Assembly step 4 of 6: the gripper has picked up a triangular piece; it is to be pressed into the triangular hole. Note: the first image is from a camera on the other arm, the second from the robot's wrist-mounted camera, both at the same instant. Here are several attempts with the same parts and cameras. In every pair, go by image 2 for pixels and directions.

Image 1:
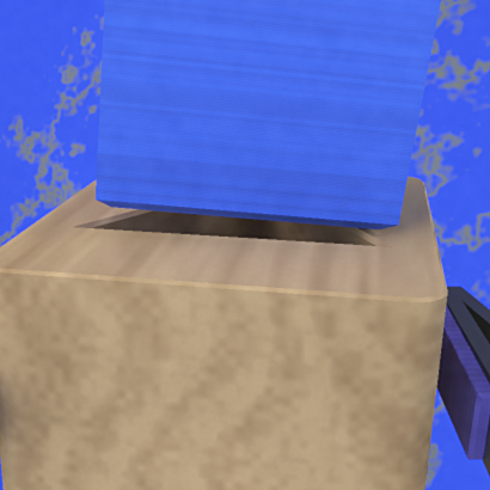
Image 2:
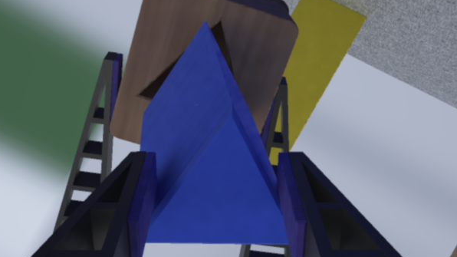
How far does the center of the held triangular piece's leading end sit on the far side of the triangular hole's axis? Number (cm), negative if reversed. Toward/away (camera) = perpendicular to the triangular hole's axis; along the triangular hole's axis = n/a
0.0
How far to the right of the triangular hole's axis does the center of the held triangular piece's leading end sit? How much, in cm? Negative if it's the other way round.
0.0
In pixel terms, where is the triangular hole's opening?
[200, 82]
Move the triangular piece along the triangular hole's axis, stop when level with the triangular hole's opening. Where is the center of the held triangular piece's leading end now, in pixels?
[200, 82]
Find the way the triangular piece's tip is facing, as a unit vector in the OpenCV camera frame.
[-0.10, -0.43, 0.90]

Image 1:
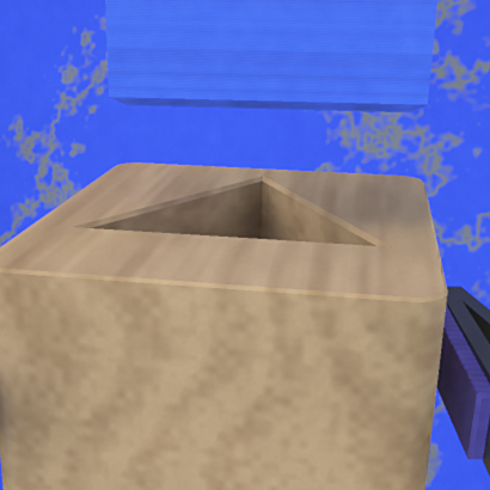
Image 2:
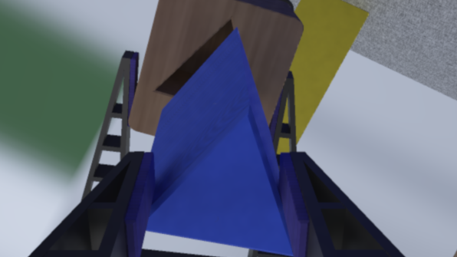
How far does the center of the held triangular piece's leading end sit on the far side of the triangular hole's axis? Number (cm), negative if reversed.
0.0
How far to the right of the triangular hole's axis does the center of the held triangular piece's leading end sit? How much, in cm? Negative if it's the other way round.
0.4
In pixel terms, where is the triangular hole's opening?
[213, 77]
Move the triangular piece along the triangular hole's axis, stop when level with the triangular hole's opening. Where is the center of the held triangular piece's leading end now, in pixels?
[222, 76]
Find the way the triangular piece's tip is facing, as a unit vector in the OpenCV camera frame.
[-0.01, -0.40, 0.92]

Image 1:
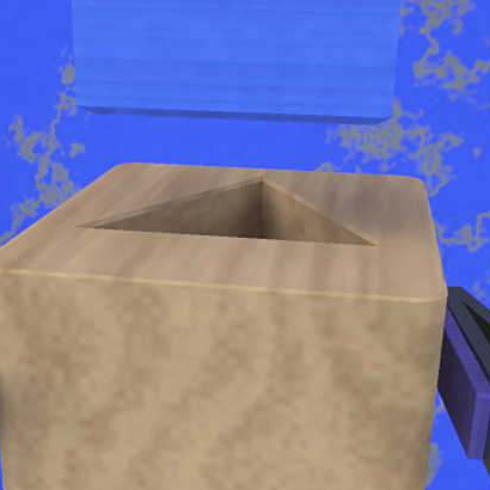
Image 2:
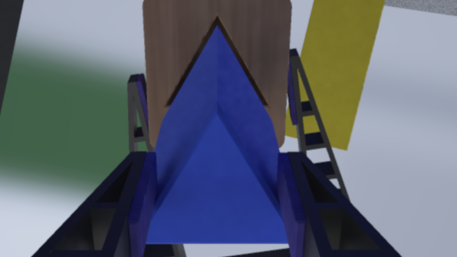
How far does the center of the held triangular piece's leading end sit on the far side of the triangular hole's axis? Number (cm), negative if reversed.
0.0
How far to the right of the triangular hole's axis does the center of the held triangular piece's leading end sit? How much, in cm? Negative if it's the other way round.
0.0
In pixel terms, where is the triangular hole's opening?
[217, 77]
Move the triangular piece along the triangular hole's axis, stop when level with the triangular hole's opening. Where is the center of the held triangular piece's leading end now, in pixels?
[217, 77]
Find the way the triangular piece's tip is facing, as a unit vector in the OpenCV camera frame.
[-0.01, -0.40, 0.92]

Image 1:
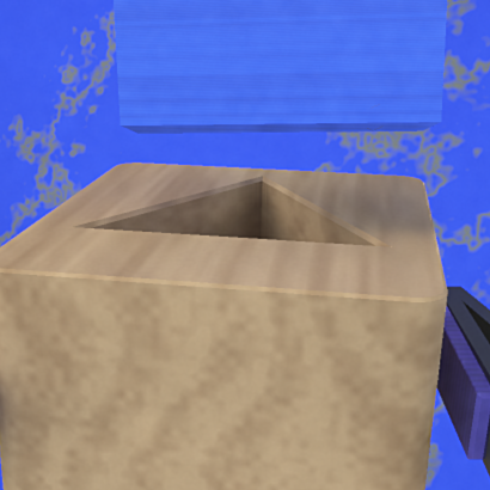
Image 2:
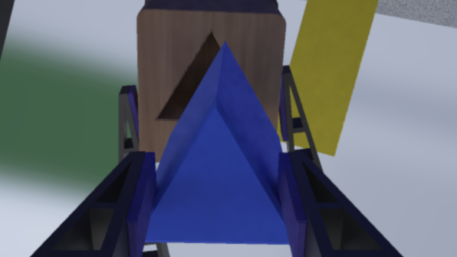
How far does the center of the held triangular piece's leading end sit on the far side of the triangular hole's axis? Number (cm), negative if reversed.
0.1
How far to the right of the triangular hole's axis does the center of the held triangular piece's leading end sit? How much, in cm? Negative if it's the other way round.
0.6
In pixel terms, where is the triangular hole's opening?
[209, 92]
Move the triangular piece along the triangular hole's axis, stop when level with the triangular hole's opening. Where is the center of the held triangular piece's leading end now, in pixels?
[224, 93]
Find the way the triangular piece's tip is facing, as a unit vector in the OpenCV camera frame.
[0.03, -0.33, 0.94]
